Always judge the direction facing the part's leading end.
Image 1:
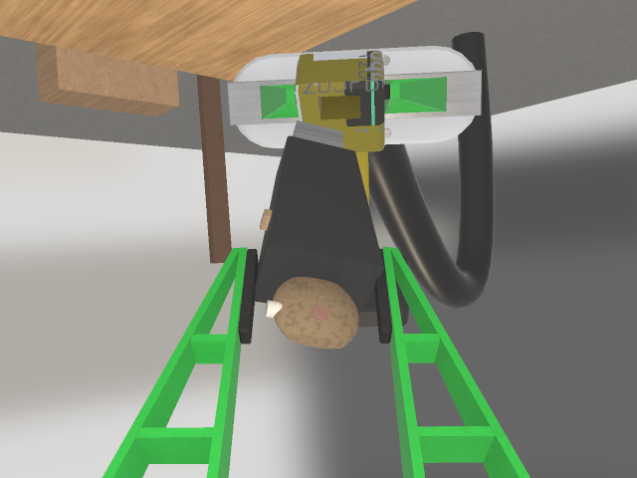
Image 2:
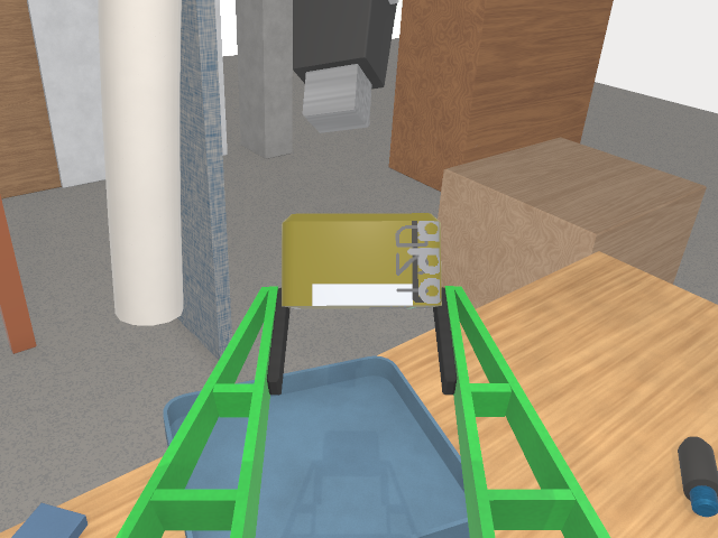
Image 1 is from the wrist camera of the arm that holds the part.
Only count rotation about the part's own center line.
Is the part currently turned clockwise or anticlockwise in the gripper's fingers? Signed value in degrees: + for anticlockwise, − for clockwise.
16

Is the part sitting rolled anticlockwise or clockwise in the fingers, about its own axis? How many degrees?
16 deg anticlockwise
